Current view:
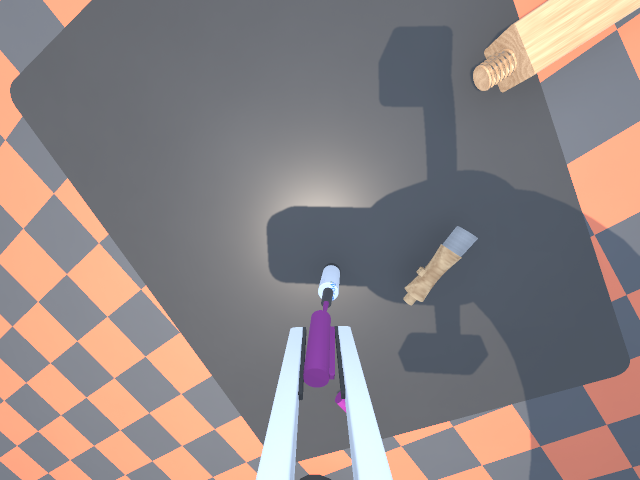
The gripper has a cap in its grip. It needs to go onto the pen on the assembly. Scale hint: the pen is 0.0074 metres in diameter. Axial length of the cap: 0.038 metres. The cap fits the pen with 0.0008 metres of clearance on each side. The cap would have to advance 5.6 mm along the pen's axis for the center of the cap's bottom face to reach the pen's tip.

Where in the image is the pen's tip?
(324, 312)
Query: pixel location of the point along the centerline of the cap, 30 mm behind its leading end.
(317, 362)
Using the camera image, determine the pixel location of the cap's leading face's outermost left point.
(311, 316)
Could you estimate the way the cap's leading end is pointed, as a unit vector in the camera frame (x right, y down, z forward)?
[0.06, -0.36, 0.93]
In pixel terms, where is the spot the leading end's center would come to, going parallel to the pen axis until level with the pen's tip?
(322, 312)
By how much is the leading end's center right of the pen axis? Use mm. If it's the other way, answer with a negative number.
-1.5
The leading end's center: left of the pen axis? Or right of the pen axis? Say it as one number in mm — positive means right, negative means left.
-1.5
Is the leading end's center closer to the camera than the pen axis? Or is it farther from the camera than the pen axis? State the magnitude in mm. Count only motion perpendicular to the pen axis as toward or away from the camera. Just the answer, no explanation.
Farther, 0.7 mm
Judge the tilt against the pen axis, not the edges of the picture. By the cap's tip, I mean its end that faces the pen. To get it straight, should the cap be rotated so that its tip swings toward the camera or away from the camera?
Away from the camera
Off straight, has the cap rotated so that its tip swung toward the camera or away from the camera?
Toward the camera
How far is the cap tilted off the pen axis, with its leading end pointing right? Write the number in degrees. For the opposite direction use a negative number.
-4
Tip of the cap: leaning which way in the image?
Left
